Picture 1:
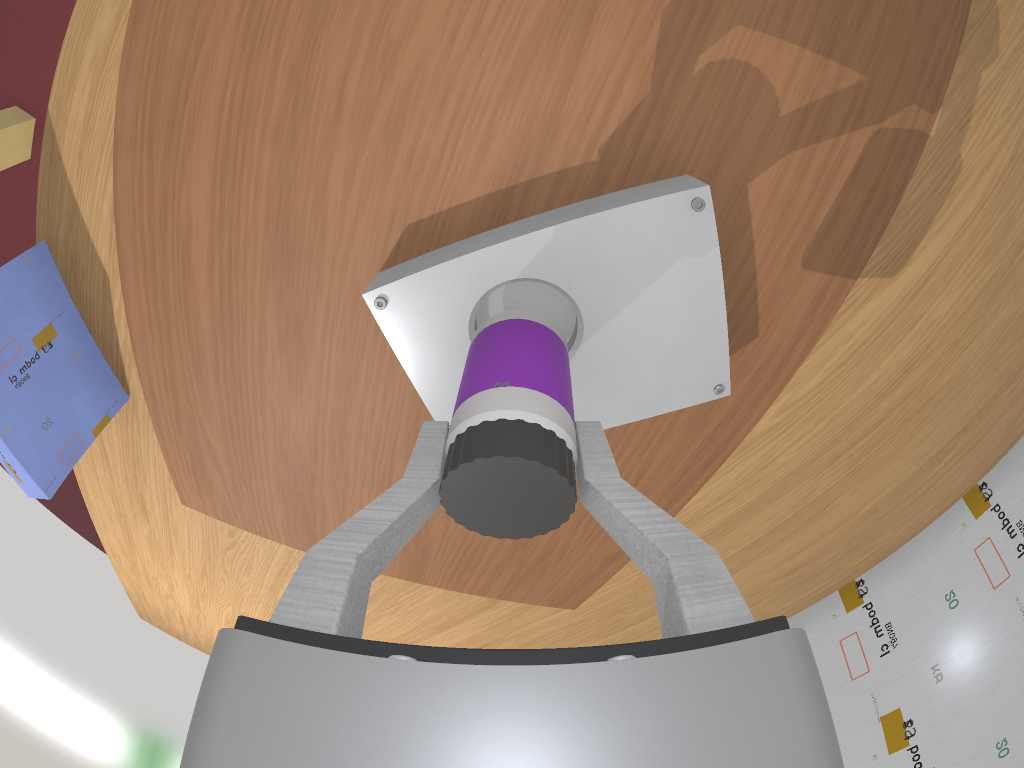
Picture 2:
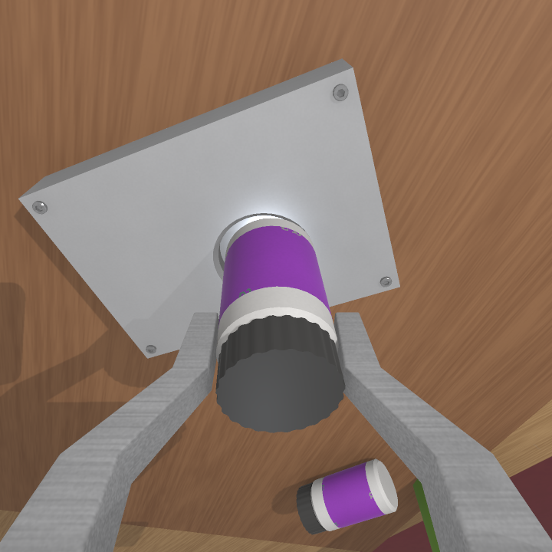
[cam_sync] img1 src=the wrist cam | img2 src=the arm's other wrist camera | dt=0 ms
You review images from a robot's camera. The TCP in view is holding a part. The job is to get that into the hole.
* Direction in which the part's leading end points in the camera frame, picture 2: [-0.05, -0.58, 0.81]
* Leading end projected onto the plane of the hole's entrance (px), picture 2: [270, 248]
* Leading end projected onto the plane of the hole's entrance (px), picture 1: [519, 343]
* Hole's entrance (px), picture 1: [526, 331]
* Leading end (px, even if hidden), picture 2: [270, 255]
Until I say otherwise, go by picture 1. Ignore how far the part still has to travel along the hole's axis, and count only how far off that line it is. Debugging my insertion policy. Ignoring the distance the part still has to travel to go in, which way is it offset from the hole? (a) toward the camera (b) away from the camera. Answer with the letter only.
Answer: b
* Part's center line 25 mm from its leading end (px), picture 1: [515, 394]
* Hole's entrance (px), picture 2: [264, 259]
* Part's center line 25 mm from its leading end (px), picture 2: [273, 294]
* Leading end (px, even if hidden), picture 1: [518, 350]
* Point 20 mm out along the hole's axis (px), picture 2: [264, 288]
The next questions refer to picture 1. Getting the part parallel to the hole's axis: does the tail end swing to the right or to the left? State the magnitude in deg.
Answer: 1.7 deg right
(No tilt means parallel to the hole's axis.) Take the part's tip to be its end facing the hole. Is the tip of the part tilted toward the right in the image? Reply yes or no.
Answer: yes
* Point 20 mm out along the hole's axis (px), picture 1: [526, 362]
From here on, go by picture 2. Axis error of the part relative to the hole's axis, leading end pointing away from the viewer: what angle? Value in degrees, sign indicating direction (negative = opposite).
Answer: +0.5
